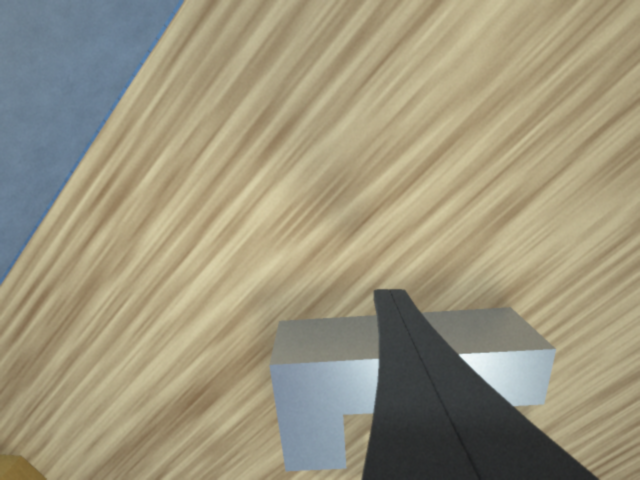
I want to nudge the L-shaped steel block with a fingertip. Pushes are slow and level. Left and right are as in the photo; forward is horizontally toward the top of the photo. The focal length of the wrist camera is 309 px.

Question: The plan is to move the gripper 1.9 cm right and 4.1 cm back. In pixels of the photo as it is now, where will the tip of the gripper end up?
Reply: (427, 379)

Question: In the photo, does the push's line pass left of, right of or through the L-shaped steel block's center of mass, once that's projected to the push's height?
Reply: Right of it

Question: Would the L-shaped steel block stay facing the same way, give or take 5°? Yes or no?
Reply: No

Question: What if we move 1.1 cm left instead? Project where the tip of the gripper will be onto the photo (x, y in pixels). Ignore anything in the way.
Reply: (359, 292)

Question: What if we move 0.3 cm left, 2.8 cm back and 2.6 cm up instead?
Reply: (390, 406)

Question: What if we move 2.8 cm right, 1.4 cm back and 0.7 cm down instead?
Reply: (451, 315)

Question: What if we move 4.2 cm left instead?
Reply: (278, 292)
